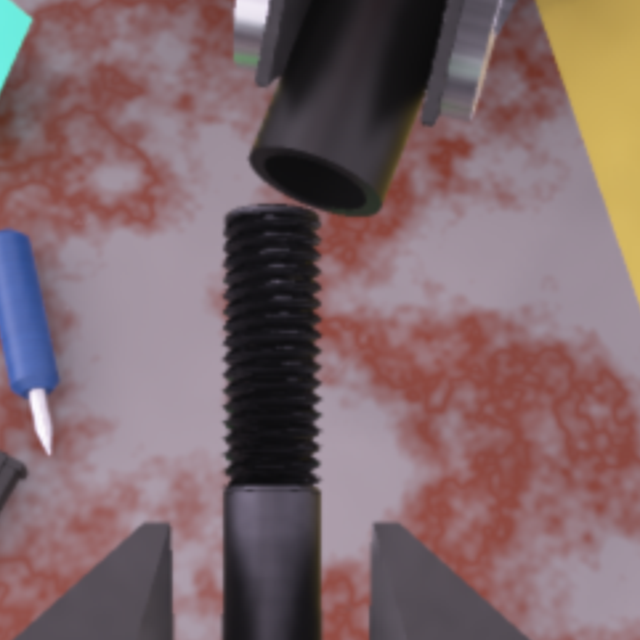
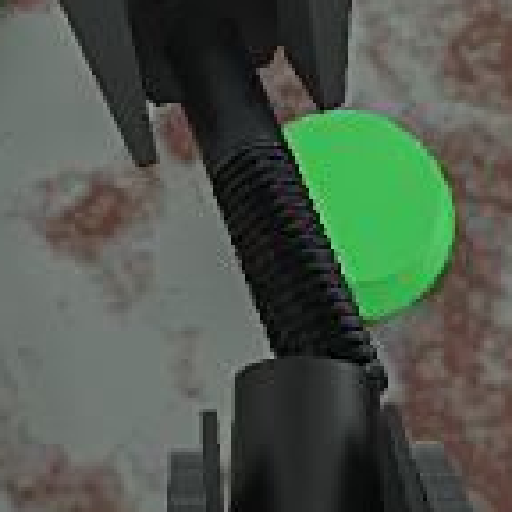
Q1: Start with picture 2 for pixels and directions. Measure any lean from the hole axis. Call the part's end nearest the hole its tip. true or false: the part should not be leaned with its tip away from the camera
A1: false

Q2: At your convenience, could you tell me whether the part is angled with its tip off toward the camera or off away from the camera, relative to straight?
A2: Toward

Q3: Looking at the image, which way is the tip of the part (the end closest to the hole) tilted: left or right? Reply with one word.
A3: right

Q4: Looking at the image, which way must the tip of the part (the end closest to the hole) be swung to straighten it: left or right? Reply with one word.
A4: left

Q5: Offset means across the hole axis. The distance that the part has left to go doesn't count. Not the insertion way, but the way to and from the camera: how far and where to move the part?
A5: 8.2 mm closer to the camera

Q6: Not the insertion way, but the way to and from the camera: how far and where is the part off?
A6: 8.2 mm too far from the camera

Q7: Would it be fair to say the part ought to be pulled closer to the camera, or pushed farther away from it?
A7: pulled

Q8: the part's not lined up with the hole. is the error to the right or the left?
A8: to the right
